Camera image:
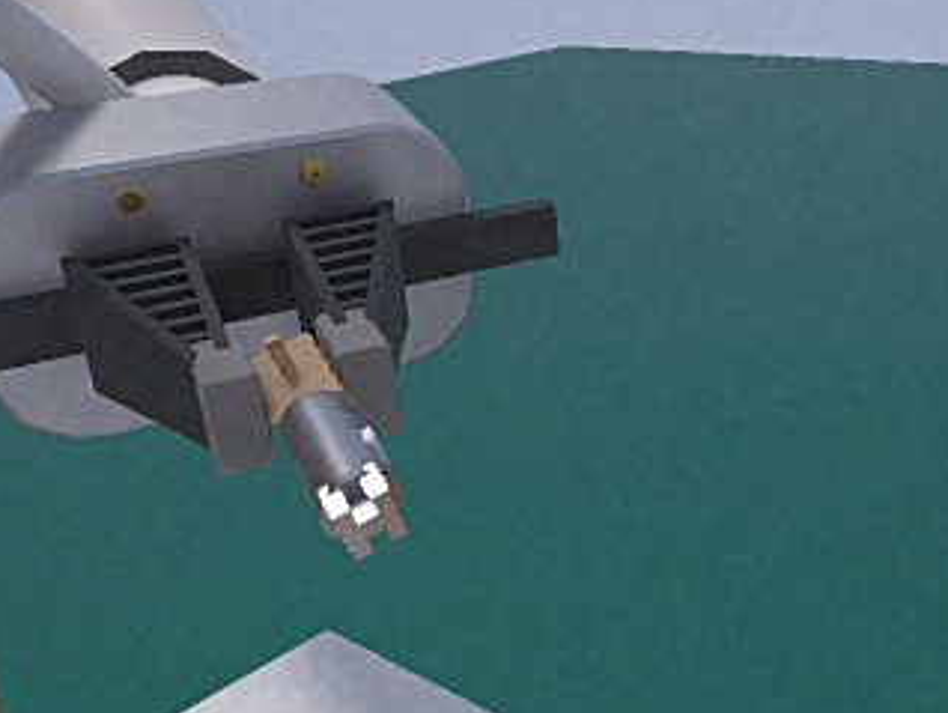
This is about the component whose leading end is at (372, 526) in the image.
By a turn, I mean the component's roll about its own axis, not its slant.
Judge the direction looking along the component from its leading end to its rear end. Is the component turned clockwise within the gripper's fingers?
No
